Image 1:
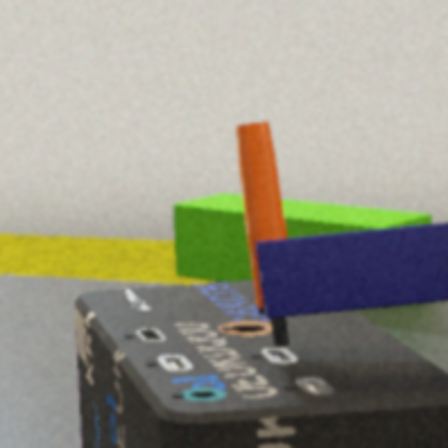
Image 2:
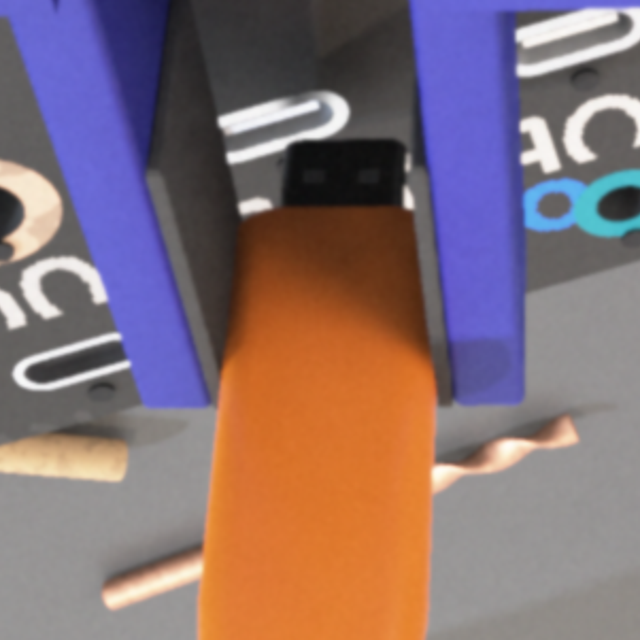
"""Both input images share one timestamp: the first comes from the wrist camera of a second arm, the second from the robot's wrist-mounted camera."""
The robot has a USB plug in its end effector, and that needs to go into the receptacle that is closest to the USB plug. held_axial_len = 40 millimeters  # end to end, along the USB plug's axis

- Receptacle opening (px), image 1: (279, 355)
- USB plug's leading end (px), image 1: (281, 345)
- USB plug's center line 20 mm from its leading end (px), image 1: (266, 233)
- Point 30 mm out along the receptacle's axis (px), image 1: (271, 191)
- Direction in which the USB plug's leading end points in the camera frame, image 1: [0.10, 0.98, -0.18]
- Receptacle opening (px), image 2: (272, 126)
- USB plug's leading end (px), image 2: (346, 147)
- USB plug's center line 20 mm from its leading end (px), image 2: (328, 407)
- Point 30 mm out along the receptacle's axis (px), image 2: (327, 500)
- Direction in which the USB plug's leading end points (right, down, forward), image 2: [-0.01, -0.81, 0.59]
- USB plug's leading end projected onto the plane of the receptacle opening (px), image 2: (340, 114)
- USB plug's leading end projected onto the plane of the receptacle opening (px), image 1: (282, 362)
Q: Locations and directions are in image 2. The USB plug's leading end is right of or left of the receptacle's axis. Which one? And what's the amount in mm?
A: 4.7 mm right
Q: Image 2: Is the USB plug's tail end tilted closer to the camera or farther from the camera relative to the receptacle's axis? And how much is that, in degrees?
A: 4.3° farther
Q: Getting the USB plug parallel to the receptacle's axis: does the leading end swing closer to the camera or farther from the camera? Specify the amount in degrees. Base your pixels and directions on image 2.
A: 4.3° farther
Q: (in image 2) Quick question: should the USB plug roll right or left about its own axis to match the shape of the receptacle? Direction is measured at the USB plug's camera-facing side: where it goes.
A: Left
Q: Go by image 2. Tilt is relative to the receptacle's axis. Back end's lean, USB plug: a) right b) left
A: b
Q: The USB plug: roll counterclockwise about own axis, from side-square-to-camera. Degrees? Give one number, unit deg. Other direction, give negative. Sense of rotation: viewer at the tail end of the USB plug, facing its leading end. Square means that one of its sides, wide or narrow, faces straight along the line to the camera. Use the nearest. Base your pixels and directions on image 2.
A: +7.7
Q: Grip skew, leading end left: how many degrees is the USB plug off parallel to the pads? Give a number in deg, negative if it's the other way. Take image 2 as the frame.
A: 0.0
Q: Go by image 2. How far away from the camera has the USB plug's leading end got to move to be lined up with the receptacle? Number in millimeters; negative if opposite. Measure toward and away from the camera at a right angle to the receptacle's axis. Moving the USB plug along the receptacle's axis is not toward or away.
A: +0.2
